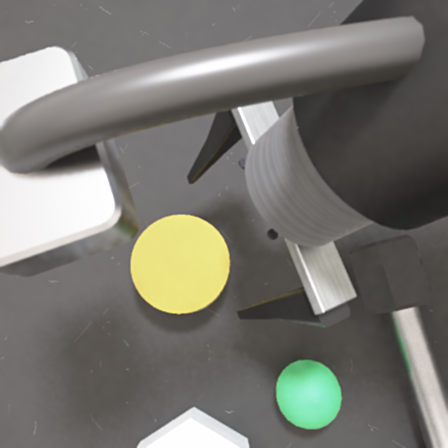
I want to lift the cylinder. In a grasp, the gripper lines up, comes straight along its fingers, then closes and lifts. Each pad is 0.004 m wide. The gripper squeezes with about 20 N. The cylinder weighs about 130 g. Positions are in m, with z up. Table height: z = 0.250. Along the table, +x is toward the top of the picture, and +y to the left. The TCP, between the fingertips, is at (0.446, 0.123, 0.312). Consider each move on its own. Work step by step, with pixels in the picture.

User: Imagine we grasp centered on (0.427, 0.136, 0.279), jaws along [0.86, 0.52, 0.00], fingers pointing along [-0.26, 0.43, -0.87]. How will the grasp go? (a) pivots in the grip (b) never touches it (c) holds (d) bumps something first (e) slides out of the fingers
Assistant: Open fingertips: (165, 228) and (226, 334)
Their height above the table: 0.029 m
Way in: a finger hits the cylinder at (171, 216).
Answer: d

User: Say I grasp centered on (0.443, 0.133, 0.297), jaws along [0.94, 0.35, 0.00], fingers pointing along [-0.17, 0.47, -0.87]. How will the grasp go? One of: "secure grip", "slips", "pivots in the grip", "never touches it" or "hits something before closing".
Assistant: Open fingertips: (177, 195) and (221, 315)
Their height above the table: 0.047 m
Way in: clear.
Between the pads: nothing. They close 0.007 m short of it.
Answer: never touches it

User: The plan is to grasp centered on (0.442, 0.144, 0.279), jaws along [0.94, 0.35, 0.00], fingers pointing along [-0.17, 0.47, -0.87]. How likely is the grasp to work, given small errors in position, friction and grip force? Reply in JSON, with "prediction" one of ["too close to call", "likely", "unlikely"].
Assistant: Open fingertips: (165, 203) and (205, 316)
Their height above the table: 0.029 m
Way in: clear.
The fingers overlap it by 0.014 m from their tips.
Width at the pads: 0.065 m
Once gripped, the pads press on it about 5° from head-on.
Weight: about 130 g
Center of mass: (183, 266)
The pads can hold that.
Answer: {"prediction": "likely"}
